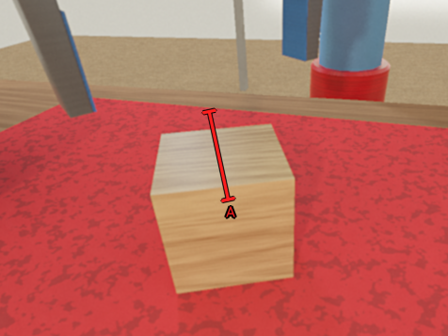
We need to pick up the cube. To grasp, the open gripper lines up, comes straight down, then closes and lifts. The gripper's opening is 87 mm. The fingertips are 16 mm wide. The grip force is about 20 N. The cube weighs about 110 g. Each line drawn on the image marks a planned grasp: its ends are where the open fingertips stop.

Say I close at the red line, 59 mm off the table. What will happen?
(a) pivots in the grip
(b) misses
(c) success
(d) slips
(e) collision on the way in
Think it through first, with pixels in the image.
Open fingertips: [209, 111] and [228, 199]
Way in: clear.
Between the pads: nothing. They close 3 mm short of it.
Answer: b
